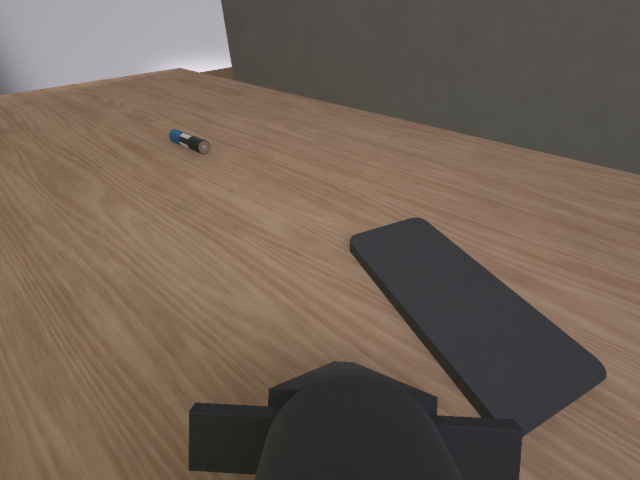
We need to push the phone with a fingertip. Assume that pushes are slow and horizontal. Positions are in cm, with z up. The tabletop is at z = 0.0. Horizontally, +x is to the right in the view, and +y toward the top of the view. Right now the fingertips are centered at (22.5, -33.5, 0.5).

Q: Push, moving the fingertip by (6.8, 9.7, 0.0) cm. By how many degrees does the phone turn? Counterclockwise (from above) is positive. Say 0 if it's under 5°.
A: -30

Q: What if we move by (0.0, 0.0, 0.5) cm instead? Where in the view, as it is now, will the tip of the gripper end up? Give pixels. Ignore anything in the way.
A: (344, 361)

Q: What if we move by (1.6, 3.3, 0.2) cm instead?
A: (365, 313)

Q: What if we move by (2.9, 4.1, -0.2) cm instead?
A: (384, 306)

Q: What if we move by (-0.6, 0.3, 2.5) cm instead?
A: (333, 336)
